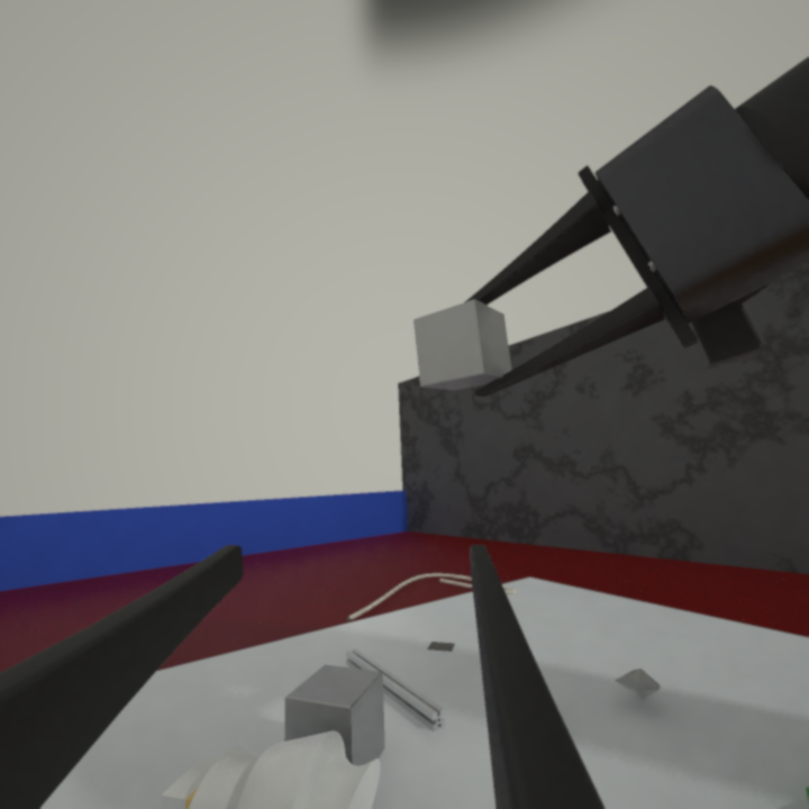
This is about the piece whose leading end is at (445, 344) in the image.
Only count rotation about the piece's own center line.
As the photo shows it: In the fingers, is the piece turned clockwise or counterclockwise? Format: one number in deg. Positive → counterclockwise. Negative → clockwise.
-18
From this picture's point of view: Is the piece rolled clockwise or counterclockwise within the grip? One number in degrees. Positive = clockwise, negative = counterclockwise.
+18
